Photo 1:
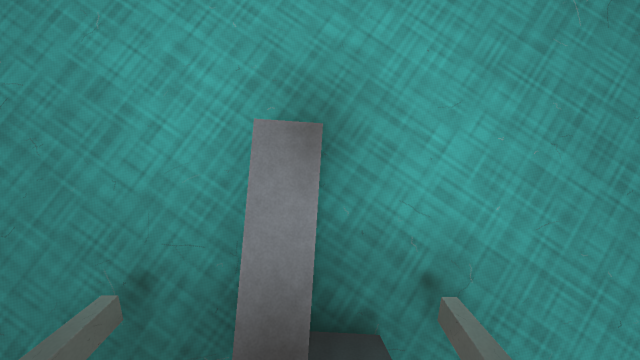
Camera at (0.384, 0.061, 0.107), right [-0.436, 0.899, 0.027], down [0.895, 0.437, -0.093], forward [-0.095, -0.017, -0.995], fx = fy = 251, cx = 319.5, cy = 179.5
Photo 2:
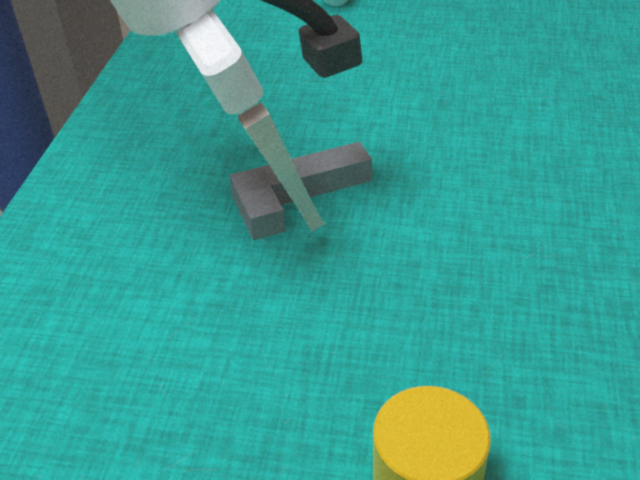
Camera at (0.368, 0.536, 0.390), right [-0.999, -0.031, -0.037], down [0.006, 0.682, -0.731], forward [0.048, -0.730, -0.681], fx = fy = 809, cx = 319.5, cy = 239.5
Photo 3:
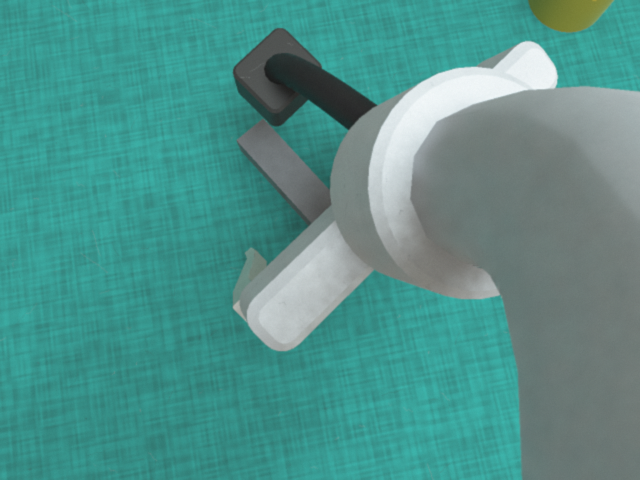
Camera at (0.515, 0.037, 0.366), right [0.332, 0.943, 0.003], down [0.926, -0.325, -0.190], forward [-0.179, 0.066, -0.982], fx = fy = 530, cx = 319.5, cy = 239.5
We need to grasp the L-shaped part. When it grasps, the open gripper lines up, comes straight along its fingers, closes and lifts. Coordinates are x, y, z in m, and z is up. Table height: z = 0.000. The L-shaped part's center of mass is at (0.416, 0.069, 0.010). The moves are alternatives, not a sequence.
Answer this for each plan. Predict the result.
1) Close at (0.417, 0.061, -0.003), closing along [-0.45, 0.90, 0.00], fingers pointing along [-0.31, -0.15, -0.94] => A finger hits the table on the way in.
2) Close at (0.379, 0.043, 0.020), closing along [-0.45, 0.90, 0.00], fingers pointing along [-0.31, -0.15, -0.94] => It's held firmly, and lifts cleanly.
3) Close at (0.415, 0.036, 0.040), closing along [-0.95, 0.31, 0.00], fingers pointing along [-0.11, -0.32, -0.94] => The fingers miss it, and close on air.
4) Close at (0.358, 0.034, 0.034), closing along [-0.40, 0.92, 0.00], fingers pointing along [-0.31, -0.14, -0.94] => The fingers miss it, and close on air.
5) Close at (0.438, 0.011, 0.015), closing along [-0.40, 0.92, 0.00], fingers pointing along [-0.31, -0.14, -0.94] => A finger hits the L-shaped part on the way in.
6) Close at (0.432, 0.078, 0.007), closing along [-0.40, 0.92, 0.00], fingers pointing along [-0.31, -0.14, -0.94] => It's held firmly, and lifts cleanly.
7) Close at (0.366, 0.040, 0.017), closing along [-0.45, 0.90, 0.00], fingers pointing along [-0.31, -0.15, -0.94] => It's held firmly, and lifts cleanly.
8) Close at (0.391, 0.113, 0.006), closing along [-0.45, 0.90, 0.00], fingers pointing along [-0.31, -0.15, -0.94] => A finger hits the L-shaped part on the way in.
